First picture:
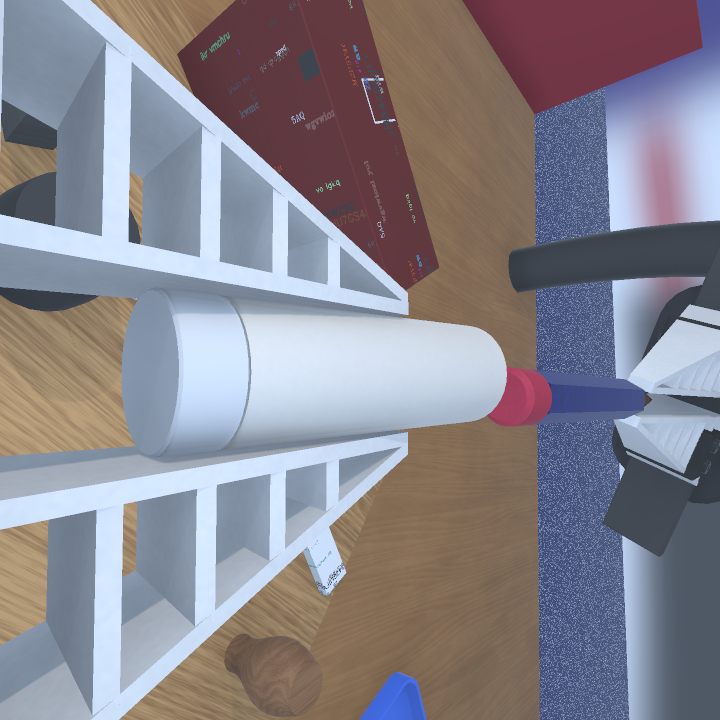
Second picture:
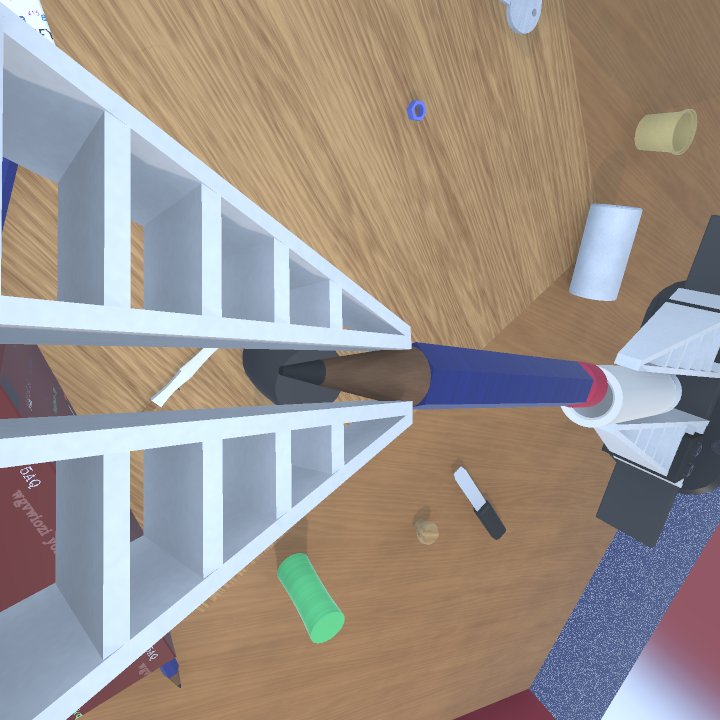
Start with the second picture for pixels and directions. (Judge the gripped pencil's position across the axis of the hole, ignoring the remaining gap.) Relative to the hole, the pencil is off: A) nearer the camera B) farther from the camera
A

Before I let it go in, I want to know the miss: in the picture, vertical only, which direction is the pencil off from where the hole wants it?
Up

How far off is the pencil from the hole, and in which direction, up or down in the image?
2.9 mm up

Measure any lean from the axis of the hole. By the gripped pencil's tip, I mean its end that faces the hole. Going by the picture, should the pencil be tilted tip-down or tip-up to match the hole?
tip-up

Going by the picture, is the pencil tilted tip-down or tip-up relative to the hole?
tip-down
